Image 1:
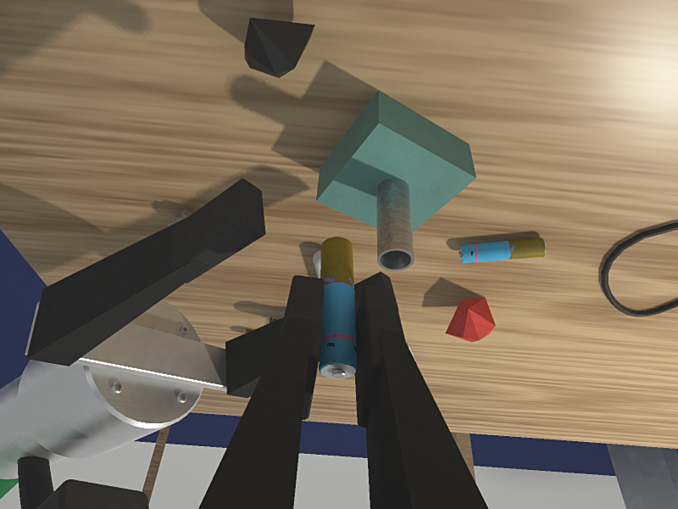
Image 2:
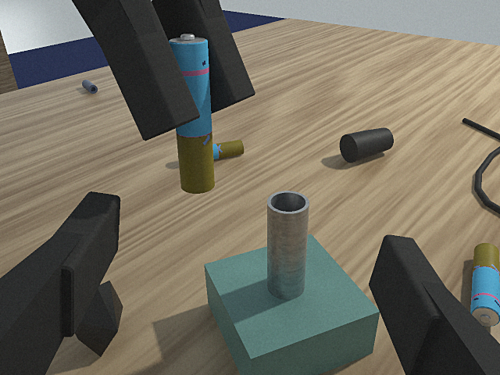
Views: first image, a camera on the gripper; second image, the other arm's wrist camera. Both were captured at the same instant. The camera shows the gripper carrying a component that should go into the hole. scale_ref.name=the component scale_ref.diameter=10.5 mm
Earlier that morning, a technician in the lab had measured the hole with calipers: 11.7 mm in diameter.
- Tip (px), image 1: [336, 246]
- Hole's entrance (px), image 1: [395, 260]
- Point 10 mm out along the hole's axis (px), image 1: [396, 282]
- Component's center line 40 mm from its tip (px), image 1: [338, 357]
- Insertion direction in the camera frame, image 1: [0.05, -0.79, 0.61]
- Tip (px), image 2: [198, 186]
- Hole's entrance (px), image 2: [288, 201]
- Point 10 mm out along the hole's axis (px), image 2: [288, 175]
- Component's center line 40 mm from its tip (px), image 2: [188, 55]
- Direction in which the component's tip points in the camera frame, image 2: [0.01, 0.89, 0.46]
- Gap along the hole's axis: 10 mm
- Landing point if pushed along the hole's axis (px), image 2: [200, 213]
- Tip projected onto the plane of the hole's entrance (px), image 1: [338, 223]

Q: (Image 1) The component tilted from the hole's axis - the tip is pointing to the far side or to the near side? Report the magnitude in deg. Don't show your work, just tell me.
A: Far side, 1°

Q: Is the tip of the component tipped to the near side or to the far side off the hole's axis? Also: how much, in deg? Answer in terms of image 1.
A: Far side, 1°

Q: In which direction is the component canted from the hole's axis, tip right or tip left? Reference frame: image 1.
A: Left

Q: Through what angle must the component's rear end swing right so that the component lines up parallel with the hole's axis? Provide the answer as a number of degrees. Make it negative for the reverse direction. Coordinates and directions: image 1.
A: -4

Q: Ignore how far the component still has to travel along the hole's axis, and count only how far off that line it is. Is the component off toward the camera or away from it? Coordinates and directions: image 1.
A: toward

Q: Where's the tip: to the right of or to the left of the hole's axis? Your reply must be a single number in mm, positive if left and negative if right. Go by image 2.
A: 29

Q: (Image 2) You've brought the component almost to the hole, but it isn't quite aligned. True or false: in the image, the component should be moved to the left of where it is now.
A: False
